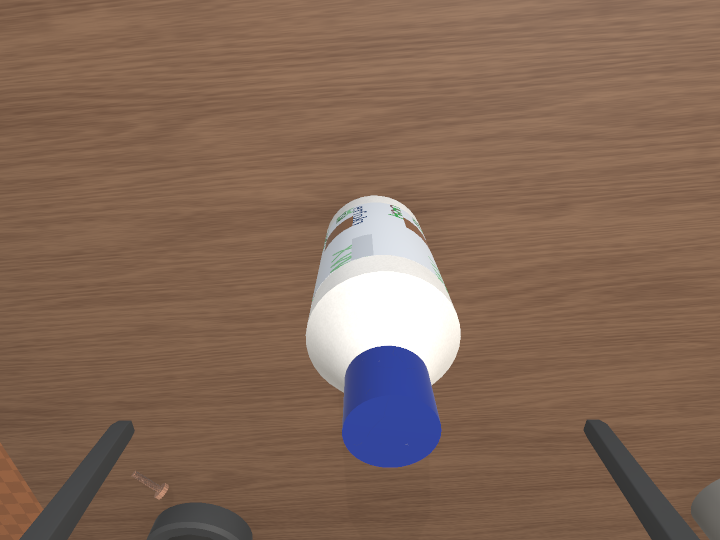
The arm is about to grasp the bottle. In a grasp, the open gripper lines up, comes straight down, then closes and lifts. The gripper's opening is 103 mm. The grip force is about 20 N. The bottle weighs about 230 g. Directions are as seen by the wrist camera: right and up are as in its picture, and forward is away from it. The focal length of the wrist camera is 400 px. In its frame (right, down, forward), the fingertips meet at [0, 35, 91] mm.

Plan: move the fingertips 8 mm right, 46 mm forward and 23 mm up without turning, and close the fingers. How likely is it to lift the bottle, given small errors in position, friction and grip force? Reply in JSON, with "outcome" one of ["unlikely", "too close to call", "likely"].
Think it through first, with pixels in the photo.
Open fingertips: [232, 306] and [534, 306]
Their height above the table: 112 mm
Way in: clear.
The fingers overlap it by 6 mm from their tips.
They meet a corner or a slope.
That's too steep for friction to hold.
Answer: {"outcome": "unlikely"}

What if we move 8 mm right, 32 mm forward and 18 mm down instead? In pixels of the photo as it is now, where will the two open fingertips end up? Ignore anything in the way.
[216, 444] and [550, 443]

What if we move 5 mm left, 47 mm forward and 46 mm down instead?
[194, 507] and [493, 506]
